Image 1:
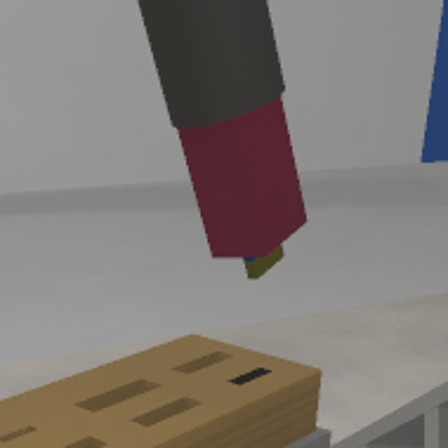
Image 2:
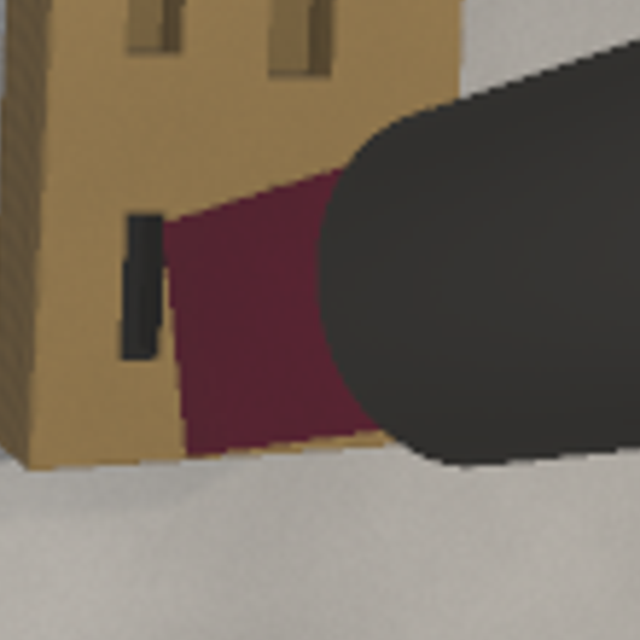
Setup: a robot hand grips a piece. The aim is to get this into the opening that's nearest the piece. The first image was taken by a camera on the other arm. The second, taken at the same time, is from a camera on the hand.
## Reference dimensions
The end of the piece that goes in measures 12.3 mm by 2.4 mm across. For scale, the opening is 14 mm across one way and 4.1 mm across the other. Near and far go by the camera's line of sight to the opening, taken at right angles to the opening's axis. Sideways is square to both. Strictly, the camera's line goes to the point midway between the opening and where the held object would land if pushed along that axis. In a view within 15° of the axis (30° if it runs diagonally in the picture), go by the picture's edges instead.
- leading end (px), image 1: [266, 267]
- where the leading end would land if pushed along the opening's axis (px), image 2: [116, 287]
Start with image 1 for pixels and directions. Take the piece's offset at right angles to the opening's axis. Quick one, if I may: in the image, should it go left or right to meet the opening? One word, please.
left
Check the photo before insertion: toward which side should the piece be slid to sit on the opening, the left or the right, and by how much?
The left, 2.1 mm
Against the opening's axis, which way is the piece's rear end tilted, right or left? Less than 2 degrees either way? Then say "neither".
left
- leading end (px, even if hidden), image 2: [212, 339]
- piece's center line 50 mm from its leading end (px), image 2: [574, 259]
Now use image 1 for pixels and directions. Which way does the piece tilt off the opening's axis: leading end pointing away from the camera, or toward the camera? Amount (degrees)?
away, 8 degrees
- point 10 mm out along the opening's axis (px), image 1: [253, 337]
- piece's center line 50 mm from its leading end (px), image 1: [212, 40]
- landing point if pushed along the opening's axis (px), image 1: [258, 378]
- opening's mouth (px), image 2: [142, 286]
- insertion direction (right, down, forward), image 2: [-0.46, 0.00, 0.89]
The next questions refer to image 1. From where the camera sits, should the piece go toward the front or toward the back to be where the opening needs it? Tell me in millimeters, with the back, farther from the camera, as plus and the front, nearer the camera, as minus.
+1.5 mm
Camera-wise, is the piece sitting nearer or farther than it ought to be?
nearer
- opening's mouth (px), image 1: [250, 376]
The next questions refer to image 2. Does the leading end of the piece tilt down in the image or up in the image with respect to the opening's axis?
down
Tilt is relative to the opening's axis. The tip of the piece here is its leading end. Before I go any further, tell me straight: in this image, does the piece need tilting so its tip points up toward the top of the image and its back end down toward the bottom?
Yes
